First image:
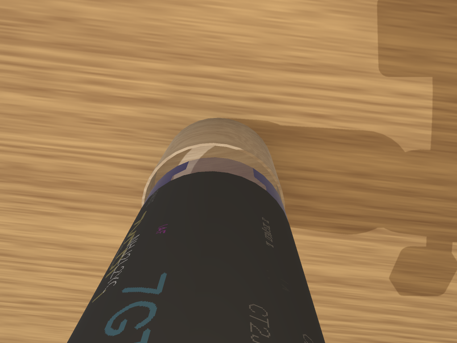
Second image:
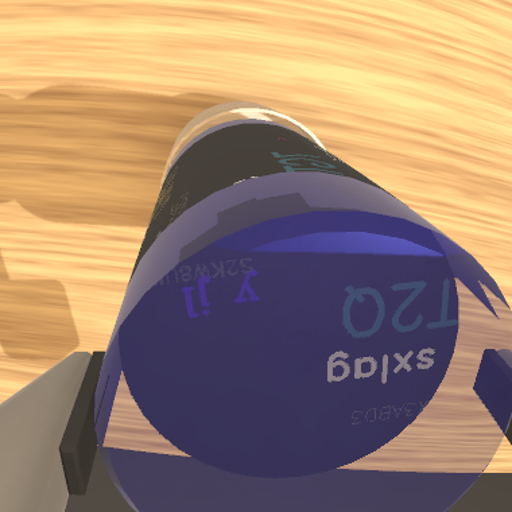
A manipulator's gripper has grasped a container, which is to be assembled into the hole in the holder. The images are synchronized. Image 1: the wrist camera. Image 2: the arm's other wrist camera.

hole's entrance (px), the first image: (213, 212)
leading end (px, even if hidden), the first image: (214, 223)
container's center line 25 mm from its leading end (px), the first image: (211, 252)
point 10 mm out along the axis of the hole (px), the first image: (212, 221)
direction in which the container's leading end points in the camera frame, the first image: [0.01, -0.34, 0.94]
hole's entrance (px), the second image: (250, 198)
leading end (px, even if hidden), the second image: (249, 206)
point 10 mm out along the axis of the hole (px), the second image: (252, 204)
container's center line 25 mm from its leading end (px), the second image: (256, 224)
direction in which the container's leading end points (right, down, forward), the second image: [0.04, -0.46, 0.89]
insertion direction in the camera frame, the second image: [0.04, -0.46, 0.89]
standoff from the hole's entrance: 12 mm
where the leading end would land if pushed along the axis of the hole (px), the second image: (247, 198)
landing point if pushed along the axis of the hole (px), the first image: (215, 212)

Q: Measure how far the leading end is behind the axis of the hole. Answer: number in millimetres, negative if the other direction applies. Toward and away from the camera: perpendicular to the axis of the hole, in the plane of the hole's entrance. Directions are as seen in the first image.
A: 0

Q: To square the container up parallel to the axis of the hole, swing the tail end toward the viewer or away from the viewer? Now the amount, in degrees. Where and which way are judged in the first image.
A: 0 deg

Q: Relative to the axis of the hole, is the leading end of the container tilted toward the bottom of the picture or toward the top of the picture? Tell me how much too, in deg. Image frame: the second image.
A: 0 deg
